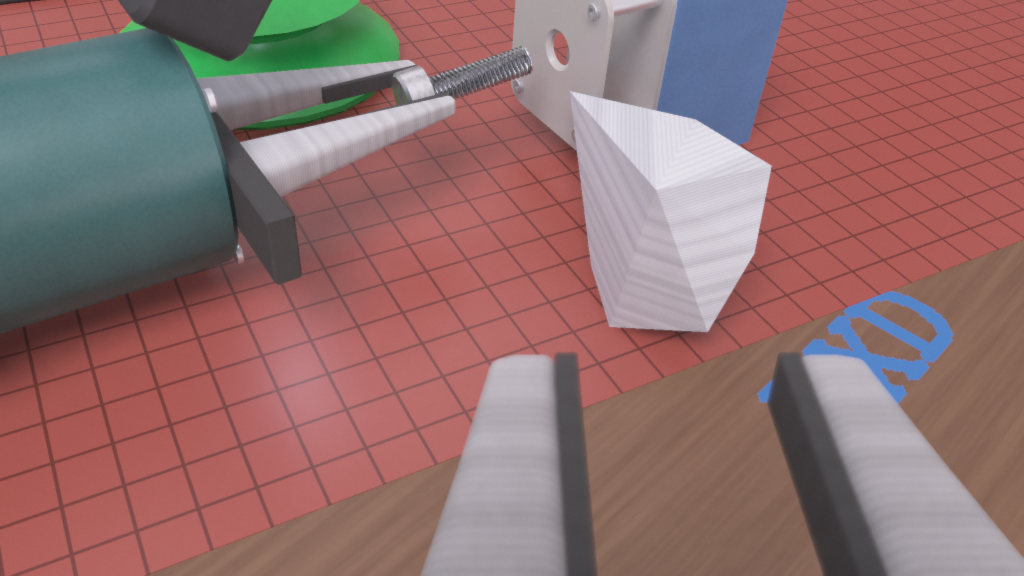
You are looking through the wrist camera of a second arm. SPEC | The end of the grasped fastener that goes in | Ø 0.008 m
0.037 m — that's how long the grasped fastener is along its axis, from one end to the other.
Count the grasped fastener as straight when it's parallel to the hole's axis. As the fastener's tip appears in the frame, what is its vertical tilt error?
Tip tilted up

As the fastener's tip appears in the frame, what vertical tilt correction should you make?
Tip tilted down

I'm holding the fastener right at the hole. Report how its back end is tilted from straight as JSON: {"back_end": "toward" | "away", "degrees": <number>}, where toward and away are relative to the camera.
{"back_end": "away", "degrees": 9.1}

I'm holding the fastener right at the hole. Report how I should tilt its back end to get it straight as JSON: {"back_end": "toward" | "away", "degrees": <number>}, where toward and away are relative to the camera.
{"back_end": "toward", "degrees": 9.1}

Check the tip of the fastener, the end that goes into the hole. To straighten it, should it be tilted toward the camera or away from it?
Away from it
